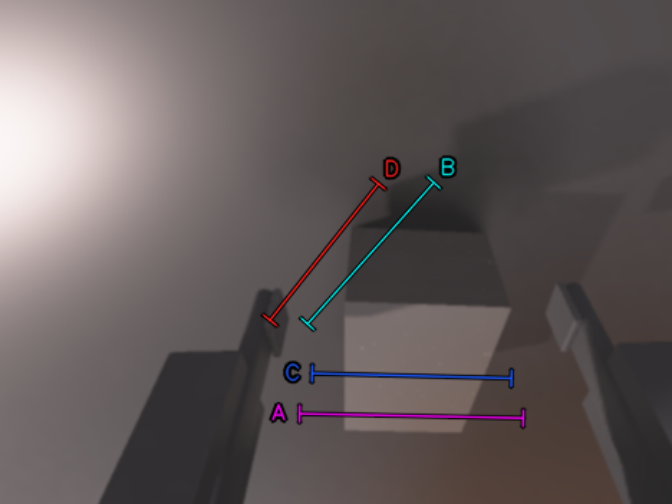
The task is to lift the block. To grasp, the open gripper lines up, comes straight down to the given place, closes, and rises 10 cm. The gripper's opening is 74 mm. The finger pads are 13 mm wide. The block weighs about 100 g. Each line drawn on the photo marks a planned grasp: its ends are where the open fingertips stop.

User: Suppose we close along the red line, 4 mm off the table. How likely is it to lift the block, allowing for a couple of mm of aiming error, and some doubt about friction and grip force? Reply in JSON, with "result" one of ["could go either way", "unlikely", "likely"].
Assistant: {"result": "unlikely"}
